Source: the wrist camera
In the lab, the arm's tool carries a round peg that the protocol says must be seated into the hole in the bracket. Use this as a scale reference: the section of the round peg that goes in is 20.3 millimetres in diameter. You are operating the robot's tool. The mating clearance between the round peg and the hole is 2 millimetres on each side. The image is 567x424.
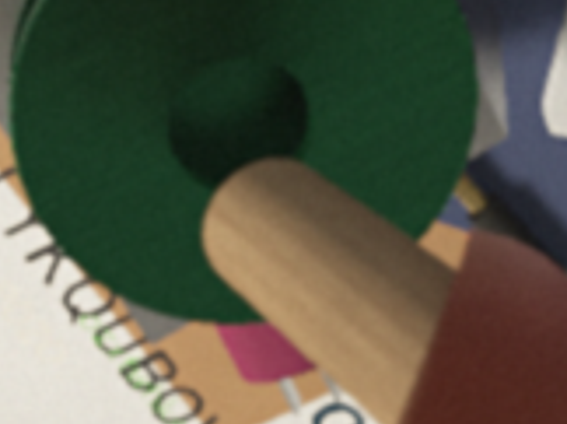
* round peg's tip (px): (269, 223)
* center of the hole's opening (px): (242, 126)
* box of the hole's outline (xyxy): [168, 57, 314, 194]
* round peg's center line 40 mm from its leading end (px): (397, 327)
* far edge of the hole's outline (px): (270, 187)
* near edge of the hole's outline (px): (213, 63)
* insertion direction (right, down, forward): [-0.36, -0.28, 0.89]
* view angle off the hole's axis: 20°
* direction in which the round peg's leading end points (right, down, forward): [-0.58, -0.25, 0.78]
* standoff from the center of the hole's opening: 30.0 mm
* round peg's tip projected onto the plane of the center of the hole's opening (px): (239, 158)
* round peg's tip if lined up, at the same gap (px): (272, 188)
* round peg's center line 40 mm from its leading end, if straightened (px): (323, 344)
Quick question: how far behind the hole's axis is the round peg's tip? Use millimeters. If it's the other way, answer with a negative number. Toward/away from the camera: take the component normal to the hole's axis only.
4.9
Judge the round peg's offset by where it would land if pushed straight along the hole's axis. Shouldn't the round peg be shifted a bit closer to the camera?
Yes
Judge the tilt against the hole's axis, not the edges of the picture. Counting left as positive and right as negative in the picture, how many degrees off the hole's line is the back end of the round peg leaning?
-13°
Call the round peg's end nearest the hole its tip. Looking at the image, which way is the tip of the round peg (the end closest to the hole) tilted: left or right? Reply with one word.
left
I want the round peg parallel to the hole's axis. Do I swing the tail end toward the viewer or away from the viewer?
toward
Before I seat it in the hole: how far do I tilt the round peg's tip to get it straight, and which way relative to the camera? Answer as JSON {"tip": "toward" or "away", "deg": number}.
{"tip": "away", "deg": 5}
